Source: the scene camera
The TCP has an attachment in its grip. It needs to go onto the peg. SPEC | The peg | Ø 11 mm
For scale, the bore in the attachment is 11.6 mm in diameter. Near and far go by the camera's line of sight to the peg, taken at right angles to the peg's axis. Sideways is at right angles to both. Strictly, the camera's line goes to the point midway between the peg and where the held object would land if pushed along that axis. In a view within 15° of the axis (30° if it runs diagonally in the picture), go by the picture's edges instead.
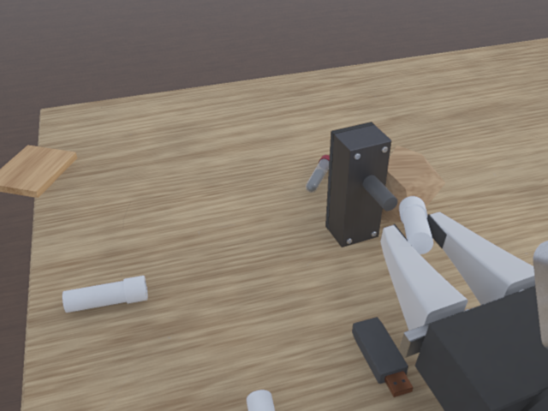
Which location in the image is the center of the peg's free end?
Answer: (390, 204)
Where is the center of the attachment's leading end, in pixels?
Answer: (411, 207)
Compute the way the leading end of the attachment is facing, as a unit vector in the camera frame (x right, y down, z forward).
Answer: [0.13, -0.38, 0.91]
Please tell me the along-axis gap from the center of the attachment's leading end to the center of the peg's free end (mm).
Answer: 7 mm
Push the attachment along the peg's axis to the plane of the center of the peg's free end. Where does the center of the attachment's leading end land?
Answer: (406, 202)
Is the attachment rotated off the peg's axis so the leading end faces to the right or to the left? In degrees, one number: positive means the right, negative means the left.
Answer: +12
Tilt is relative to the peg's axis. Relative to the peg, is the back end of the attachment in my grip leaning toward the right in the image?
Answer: No
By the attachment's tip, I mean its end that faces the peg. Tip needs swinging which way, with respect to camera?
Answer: Toward the camera.
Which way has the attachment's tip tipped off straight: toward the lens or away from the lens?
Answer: Away from the lens, by 31°.
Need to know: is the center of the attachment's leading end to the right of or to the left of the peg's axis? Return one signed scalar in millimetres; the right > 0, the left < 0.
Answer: +8
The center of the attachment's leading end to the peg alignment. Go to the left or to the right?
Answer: left
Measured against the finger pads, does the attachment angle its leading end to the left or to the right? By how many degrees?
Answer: right, 29°
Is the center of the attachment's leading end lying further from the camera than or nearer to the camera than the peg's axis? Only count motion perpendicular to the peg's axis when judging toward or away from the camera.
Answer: further
